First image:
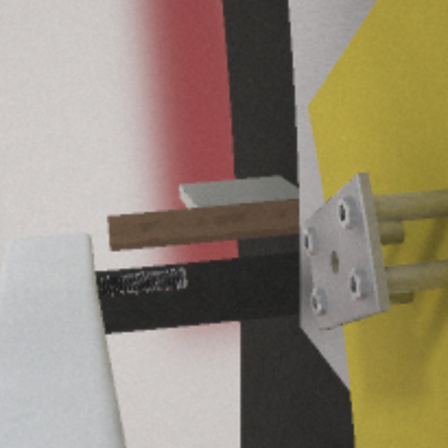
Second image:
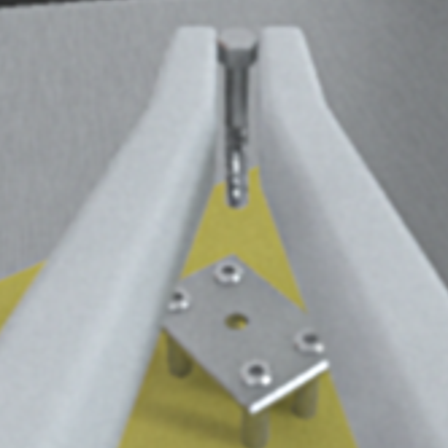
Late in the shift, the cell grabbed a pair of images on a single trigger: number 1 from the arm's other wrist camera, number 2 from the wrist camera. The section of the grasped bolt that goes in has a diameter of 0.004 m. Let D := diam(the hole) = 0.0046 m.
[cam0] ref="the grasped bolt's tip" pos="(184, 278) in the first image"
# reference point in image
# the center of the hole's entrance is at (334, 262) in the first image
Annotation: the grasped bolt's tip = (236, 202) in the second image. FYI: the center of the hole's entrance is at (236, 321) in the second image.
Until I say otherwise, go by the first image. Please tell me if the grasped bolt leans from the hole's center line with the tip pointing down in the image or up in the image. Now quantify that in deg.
0°
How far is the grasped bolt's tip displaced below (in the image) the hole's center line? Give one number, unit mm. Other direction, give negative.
0.0
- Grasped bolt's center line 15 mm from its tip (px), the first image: (104, 285)
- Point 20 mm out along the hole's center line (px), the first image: (234, 273)
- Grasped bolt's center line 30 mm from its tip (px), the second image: (236, 47)
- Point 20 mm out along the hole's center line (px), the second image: (236, 243)
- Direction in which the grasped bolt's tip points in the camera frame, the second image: [-0.01, 0.90, 0.43]
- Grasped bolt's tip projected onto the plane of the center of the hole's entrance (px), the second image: (236, 321)
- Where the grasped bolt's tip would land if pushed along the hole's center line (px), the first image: (334, 262)
